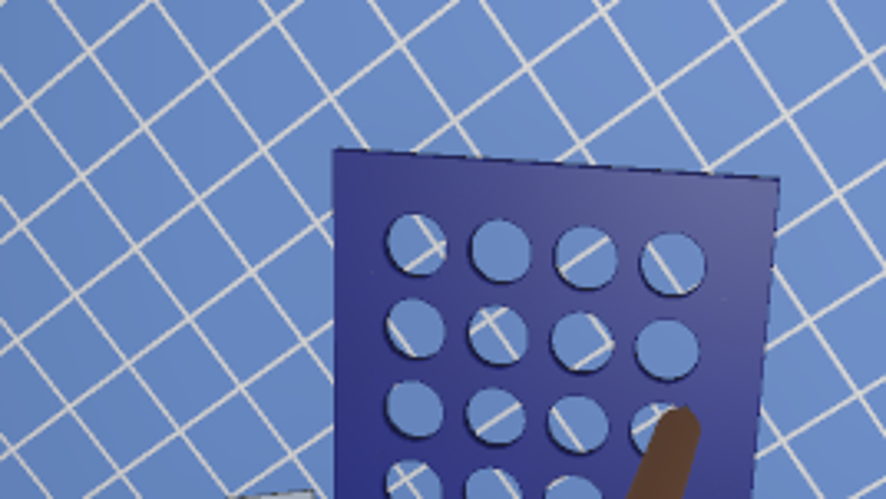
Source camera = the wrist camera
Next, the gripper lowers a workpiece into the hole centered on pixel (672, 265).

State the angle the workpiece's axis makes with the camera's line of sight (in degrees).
14°
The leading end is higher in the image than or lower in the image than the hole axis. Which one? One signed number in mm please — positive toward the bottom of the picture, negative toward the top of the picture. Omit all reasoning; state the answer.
17
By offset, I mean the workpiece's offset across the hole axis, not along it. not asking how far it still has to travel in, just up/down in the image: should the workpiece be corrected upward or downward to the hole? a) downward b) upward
b
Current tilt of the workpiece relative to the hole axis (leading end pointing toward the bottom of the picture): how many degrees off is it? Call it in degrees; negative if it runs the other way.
2
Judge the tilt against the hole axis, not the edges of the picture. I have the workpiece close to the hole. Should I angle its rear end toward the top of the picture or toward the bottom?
Bottom
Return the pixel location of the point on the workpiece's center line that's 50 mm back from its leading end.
[660, 481]
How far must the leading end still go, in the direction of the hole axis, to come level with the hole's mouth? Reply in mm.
Hard to tell when looking along the axis: probably 47 to 80 mm. A look from the side would help.
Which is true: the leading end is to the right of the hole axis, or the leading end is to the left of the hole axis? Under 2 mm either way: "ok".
Right
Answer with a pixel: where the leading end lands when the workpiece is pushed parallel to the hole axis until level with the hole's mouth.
[706, 341]
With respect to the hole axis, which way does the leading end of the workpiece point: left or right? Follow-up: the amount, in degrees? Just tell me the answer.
0°
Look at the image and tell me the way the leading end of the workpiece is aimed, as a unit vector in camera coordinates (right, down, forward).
[0.14, -0.25, 0.96]
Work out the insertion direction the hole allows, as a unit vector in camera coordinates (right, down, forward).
[0.14, -0.29, 0.95]
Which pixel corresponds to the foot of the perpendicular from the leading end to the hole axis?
[645, 317]
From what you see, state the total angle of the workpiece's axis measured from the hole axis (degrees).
2°
